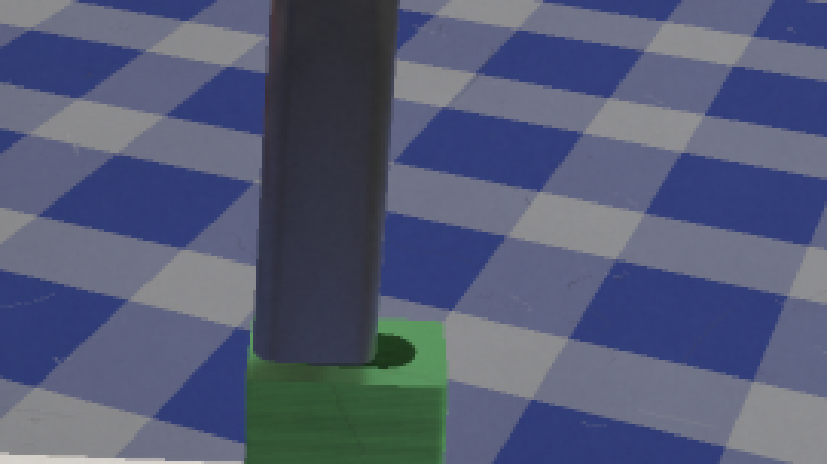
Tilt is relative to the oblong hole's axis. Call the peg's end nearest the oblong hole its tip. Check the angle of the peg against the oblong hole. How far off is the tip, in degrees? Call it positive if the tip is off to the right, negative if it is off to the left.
-1.8°
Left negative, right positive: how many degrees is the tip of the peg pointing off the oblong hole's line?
-1.8°
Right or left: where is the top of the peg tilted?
right
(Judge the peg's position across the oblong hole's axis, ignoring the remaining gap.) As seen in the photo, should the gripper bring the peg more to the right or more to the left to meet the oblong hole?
It should bring it more to the right.
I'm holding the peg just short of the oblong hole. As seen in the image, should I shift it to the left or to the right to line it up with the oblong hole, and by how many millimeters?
To the right, 2.6 mm
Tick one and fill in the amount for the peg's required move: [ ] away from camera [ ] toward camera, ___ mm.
Away from camera, 4.0 mm
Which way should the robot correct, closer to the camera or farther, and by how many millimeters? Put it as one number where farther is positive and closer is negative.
+4.0 mm
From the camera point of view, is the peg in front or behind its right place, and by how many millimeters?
In front, 4.0 mm
